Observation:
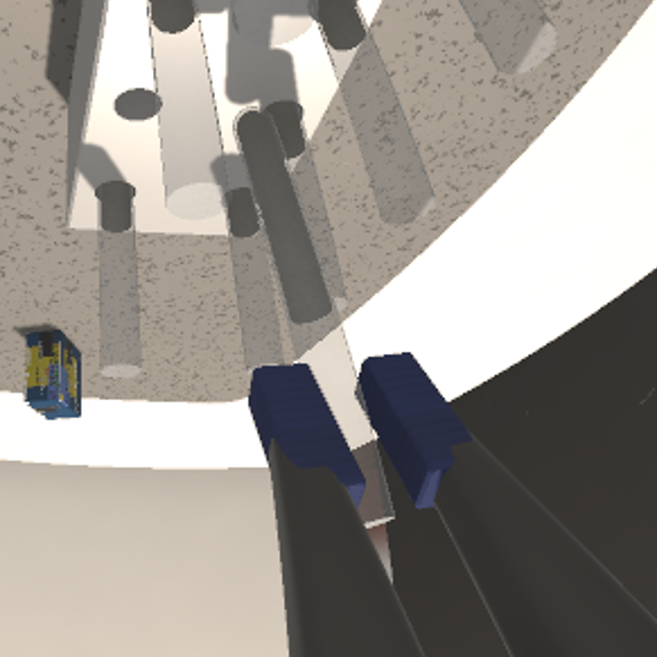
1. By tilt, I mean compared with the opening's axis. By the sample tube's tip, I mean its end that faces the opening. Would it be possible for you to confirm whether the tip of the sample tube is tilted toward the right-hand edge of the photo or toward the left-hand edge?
It is tilted toward the left-hand edge.
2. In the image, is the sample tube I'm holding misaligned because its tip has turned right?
No
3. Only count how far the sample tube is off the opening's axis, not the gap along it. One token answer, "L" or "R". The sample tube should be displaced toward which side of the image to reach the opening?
L
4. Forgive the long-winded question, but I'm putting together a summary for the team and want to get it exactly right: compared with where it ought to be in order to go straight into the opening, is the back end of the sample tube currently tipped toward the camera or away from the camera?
Toward
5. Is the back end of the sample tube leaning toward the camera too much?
Yes
